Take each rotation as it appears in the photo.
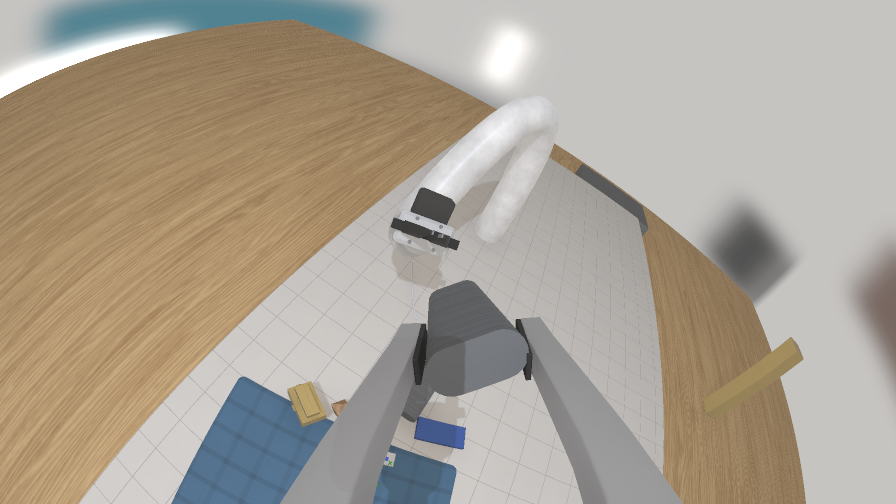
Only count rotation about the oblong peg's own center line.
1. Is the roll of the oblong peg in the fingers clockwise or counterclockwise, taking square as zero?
Counterclockwise
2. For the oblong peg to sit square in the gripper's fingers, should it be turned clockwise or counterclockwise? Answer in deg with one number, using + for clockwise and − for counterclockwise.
16
